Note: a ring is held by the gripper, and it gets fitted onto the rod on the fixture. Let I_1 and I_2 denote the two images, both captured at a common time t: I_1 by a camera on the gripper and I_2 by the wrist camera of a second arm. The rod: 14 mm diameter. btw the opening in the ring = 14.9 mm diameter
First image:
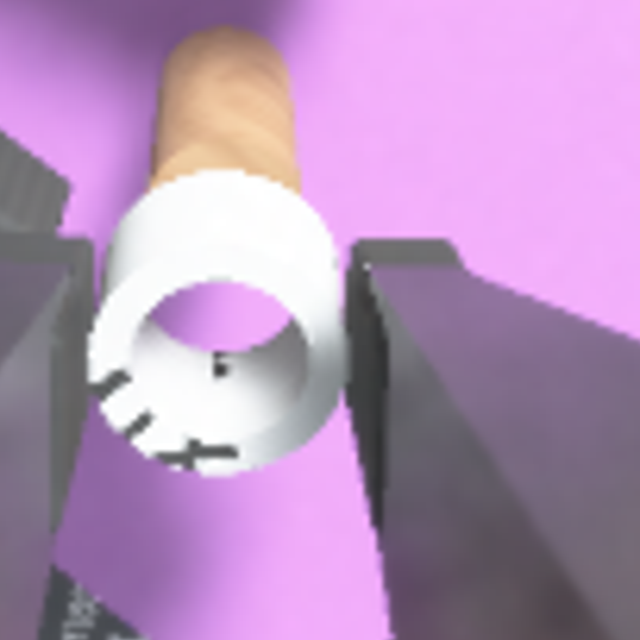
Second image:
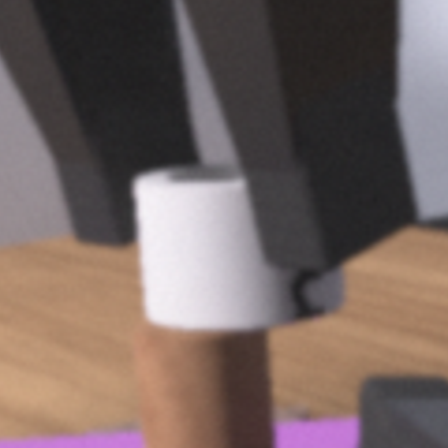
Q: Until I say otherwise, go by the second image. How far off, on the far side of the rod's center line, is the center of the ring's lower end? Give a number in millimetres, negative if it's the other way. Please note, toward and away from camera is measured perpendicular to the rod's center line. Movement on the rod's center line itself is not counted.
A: 4.2
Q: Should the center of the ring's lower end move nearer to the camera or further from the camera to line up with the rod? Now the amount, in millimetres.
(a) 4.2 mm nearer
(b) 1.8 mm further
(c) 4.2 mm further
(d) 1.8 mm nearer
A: a
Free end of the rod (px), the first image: (224, 212)
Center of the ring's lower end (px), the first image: (221, 279)
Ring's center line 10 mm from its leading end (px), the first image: (220, 334)
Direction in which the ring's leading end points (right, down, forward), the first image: [-0.02, -0.34, 0.94]
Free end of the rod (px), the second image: (199, 322)
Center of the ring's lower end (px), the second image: (246, 308)
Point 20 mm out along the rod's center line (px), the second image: (184, 130)
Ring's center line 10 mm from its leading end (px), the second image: (239, 216)
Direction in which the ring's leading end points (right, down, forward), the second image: [0.08, 0.99, 0.15]
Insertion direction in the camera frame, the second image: [0.08, 0.99, 0.15]
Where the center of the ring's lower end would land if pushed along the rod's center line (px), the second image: (246, 310)
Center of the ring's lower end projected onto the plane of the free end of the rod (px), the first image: (221, 278)
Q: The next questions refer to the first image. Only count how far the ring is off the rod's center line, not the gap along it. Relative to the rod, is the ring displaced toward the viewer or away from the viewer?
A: Away from the viewer
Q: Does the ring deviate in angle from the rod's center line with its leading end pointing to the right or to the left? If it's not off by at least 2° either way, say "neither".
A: neither
